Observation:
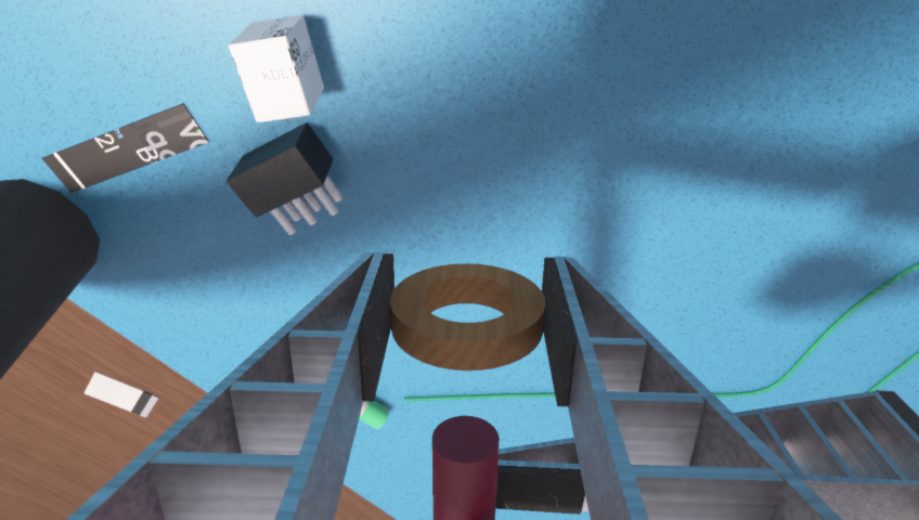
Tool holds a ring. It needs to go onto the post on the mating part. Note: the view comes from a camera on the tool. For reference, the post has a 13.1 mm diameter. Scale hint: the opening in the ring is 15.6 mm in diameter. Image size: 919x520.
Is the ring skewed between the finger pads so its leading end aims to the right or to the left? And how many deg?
0°
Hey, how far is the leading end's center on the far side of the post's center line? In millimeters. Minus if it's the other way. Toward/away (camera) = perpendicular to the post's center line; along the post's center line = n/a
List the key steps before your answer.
Leading end at (467, 326), post at (465, 438)
Gap along the axis ≈ 27.0 mm
Pushed straight on, it lands at (464, 445)
Its miss has a component of 7.8 px nearer to the camera
Scale that way ≈ 3.68 px/mm
Offset = 7.8 / 3.68 = 2.1 mm
=> -2.1
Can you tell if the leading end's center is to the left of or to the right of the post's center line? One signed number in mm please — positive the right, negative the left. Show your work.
Leading end at (467, 326), post at (465, 438)
Gap along the axis ≈ 27.0 mm
Pushed straight on, it lands at (464, 445)
Its miss has a component of 0.6 px to the left
Scale that way ≈ 5.18 px/mm
Offset = 0.6 / 5.18 = 0.1 mm
=> -0.1
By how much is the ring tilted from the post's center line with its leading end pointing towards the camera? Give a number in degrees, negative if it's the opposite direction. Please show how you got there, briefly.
If it were straight, the ring would be seen about 58° from end-on
It's seen about 58° from end-on
Its back end leans 58 - 58 = 0°
=> 0
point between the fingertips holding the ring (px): (468, 283)
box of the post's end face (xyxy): [432, 415, 499, 462]
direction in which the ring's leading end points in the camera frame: [-0.01, 0.90, 0.44]
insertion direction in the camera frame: [-0.01, 0.90, 0.44]
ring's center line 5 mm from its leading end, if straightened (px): (467, 301)
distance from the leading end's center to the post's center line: 2.1 mm
